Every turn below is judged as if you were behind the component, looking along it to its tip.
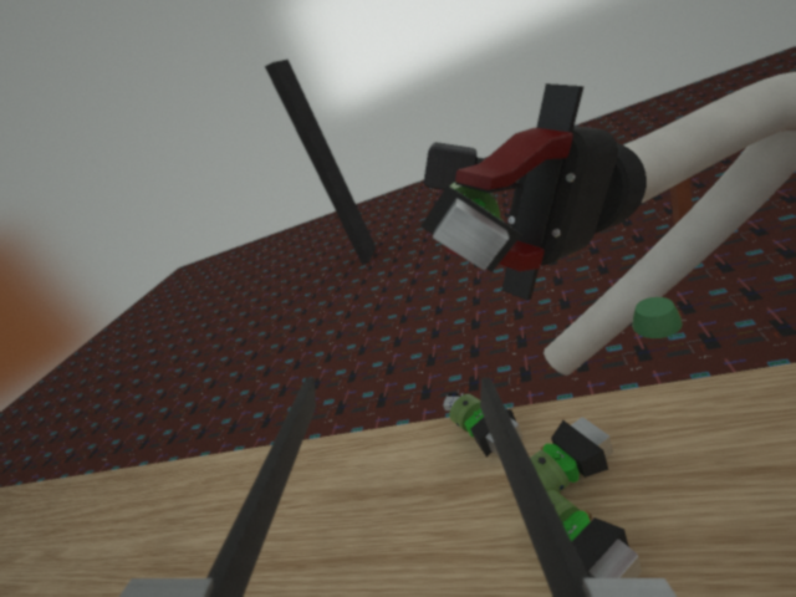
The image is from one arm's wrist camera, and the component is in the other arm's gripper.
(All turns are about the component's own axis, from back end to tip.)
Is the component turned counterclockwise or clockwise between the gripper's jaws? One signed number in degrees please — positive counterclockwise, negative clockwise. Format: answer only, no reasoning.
+26

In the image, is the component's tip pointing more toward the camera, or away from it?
toward

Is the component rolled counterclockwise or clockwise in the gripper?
counterclockwise
